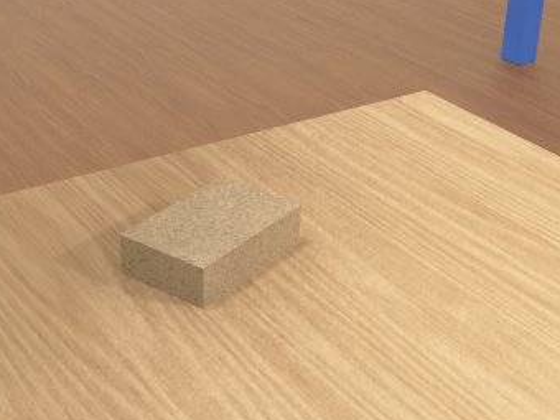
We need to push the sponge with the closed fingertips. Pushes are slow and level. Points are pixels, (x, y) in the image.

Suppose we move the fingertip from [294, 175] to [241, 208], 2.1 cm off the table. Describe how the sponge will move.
It slides along with almost no turn.
